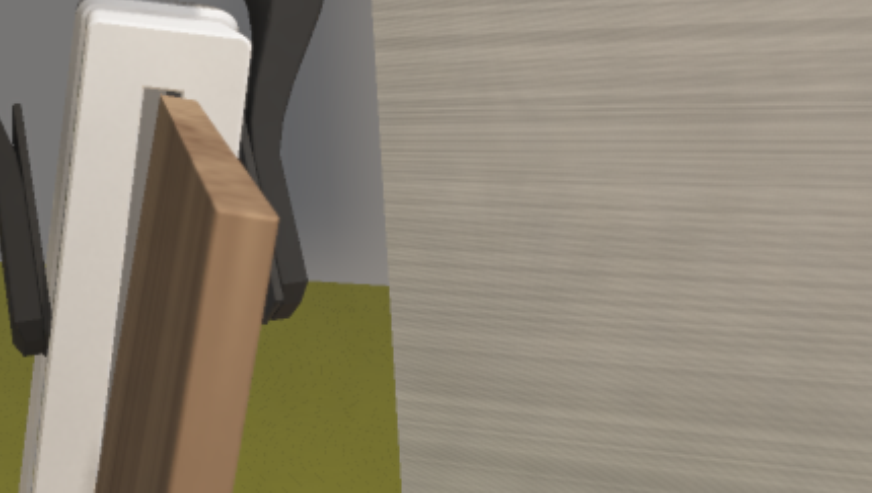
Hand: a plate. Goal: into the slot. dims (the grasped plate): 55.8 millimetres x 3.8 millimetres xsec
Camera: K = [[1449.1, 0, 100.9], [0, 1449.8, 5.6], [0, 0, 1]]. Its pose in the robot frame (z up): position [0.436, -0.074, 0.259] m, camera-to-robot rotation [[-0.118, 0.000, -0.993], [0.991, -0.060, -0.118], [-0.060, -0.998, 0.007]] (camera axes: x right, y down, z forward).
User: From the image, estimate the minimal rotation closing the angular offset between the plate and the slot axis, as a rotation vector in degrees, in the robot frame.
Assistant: [0, 0, 0]

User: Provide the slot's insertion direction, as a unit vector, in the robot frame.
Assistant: [-0.99, -0.13, 0.05]

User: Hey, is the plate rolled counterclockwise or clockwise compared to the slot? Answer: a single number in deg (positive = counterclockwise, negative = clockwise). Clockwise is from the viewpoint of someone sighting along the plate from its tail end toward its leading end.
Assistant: -3

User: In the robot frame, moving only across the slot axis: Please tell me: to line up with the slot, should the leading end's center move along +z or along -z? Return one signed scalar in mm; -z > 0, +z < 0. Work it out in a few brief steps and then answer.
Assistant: Move right ≈ 0.1 mm, along [-0.12, 0.99, 0.06]
Move to the far side ≈ 0.8 mm, along [-0.06, 0.05, -1.00]
z: 0.1 × 0.06 + 0.8 × -1.0 = -0.8 mm
Final answer: 0.8

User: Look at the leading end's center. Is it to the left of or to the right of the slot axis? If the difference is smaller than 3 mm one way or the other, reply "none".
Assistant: none

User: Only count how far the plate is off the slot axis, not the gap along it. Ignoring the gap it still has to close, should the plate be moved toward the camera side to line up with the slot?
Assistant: No

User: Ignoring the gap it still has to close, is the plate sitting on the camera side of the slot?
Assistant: Yes

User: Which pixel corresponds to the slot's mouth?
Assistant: [132, 341]

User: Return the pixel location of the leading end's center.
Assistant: [134, 362]

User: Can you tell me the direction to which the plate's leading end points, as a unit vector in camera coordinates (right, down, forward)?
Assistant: [-0.01, -0.04, 1.00]

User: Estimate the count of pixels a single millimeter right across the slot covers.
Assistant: 9.0

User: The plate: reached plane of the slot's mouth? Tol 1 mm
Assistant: No

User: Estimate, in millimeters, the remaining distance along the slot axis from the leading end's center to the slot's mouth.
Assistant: 10.6 mm

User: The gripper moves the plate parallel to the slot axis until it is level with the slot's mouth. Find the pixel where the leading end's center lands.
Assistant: [131, 334]

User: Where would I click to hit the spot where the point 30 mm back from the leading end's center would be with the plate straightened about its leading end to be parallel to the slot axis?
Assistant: [146, 466]

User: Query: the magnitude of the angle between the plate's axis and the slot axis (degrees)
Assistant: 0°
